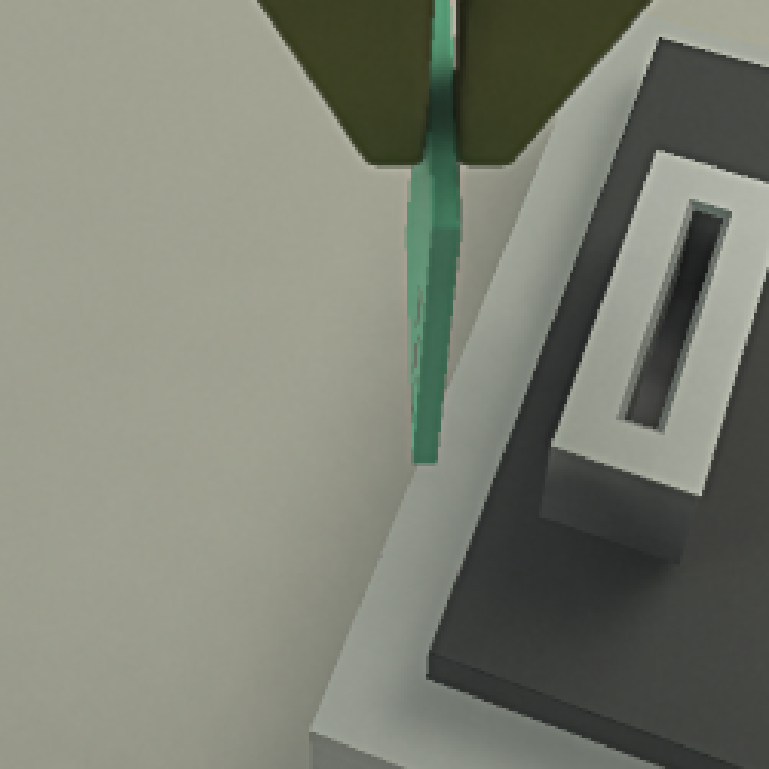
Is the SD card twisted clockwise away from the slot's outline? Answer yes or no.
No

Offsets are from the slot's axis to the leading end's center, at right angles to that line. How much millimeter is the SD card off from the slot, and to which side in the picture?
22.2 mm to the left

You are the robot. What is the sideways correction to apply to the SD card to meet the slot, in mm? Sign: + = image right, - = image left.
+22.2 mm

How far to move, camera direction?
14.4 mm away from the camera.

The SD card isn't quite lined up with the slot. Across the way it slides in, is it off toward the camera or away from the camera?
toward

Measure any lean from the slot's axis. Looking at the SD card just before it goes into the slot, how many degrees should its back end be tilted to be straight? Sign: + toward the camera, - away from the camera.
+2.9°

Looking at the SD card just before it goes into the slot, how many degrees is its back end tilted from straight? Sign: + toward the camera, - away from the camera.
-2.9°

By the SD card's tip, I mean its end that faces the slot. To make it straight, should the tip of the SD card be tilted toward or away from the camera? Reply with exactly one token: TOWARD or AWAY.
AWAY
